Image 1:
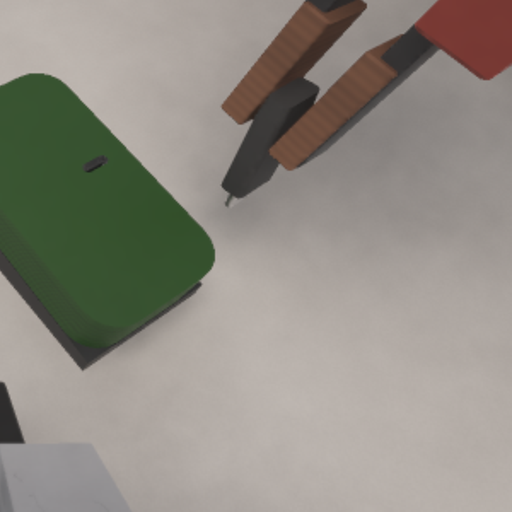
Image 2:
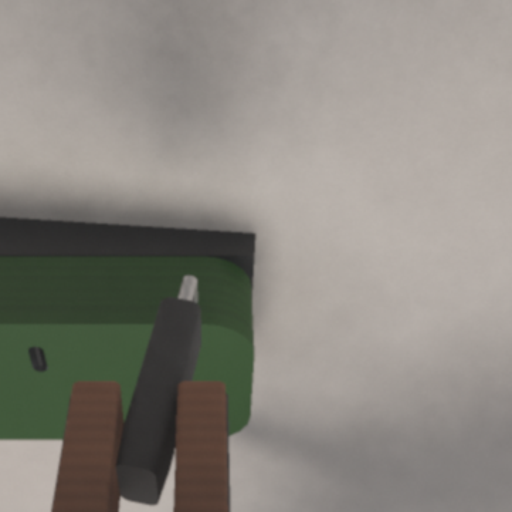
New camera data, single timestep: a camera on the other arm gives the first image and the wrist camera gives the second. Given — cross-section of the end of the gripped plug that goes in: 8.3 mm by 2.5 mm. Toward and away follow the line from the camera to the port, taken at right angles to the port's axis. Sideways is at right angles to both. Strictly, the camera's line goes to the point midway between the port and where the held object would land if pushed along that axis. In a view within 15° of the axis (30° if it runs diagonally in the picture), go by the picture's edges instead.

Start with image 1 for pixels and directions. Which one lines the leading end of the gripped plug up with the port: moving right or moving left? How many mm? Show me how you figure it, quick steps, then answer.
Leading end at [235, 200], port at [95, 163]
Gap along the axis ≈ 2.0 mm
Pushed straight in, it lands at [231, 203]
Its miss has a component of 134.3 px right
Scale that way ≈ 3.57 px/mm
Offset = 134.3 / 3.57 = 37.6 mm
Answer: Left, 37.6 mm

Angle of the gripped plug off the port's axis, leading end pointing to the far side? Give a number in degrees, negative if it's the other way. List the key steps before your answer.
If it were straight, the gripped plug would be seen about 45° from end-on
It's seen about 47° from end-on
Its back end leans 47 - 45 = 2° to the far side, so its leading end points to the near side
Answer: -2

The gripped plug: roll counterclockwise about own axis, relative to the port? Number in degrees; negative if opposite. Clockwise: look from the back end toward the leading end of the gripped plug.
0

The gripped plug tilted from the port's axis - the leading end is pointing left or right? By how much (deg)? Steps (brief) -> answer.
Leading end at [235, 200]
30 mm back along its center line: [282, 115]
If it were straight, that would be at [304, 129]
The difference has a component of 26.1 px left
At about 4.48 px/mm, that's 26.1 / 4.48 = 5.8 mm
Its back end leans asin(5.8 / 30) = 11° that way, so its leading end points right
Answer: Right, 11°
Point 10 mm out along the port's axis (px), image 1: [106, 141]
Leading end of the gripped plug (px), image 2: [190, 289]
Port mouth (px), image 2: [38, 359]
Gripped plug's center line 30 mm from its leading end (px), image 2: [148, 444]
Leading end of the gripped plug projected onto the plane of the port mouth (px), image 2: [191, 280]
